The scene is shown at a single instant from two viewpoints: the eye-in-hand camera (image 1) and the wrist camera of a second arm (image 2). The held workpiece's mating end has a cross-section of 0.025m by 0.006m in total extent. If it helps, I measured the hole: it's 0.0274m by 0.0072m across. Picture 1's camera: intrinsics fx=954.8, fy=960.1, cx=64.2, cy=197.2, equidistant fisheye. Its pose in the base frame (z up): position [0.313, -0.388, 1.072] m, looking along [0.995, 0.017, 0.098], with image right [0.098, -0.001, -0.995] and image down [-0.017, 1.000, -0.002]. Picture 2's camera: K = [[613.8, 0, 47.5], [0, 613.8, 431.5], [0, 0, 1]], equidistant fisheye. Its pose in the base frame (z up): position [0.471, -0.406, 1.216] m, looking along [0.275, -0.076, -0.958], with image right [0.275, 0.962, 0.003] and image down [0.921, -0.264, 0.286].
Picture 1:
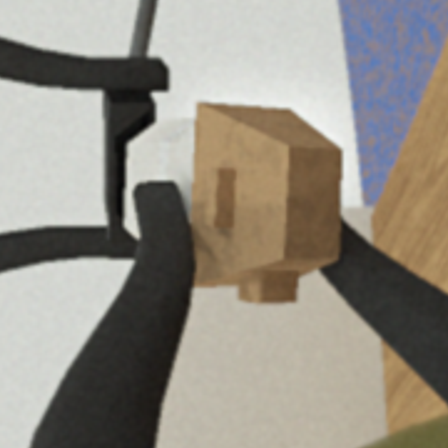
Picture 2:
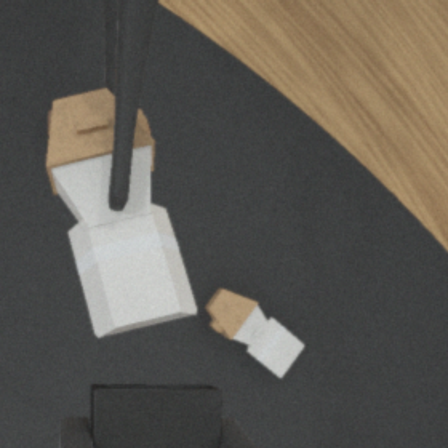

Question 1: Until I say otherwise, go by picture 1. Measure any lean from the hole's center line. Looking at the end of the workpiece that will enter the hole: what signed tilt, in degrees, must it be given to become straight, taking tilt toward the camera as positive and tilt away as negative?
9.1°
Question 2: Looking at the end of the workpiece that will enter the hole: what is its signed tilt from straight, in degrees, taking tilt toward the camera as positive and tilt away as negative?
-9.1°
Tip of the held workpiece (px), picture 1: (140, 185)
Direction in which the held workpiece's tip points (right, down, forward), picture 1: [-0.28, -0.05, 0.96]
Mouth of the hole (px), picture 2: (155, 386)
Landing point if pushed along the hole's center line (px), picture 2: (146, 386)
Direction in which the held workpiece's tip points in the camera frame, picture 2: [0.23, 0.97, -0.10]
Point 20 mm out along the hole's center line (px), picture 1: (140, 204)
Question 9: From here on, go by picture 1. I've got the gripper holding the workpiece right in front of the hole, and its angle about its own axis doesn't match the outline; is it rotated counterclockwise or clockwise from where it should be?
It's rotated 5.8° clockwise from where it should be.
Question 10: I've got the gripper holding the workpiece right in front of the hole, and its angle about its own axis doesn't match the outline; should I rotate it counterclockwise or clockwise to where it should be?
Rotate it 5.8° counterclockwise.
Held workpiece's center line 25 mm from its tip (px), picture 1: (194, 191)
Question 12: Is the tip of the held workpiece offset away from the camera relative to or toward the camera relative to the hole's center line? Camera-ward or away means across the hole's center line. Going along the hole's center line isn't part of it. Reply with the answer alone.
Toward
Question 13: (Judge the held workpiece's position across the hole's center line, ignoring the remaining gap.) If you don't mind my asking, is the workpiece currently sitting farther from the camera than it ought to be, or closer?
closer
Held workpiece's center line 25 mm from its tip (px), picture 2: (120, 226)
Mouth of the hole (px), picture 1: (132, 175)
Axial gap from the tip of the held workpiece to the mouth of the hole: 14.9 mm
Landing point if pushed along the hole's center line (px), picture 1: (134, 165)
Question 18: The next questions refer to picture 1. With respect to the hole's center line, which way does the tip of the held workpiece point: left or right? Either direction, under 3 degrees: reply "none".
Left
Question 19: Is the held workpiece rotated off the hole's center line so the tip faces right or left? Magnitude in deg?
Left, 19.2 degrees
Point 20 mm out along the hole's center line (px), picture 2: (157, 300)
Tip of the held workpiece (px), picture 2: (147, 322)
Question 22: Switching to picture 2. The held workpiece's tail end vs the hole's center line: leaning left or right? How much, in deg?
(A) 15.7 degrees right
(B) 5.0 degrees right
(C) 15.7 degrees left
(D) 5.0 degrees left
C
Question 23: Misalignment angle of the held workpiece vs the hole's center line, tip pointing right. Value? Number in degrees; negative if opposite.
15.7
